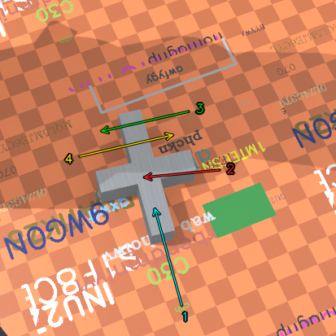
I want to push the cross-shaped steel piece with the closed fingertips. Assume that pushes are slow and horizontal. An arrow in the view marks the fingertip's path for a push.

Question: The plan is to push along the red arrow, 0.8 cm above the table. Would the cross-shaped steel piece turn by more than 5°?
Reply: No.
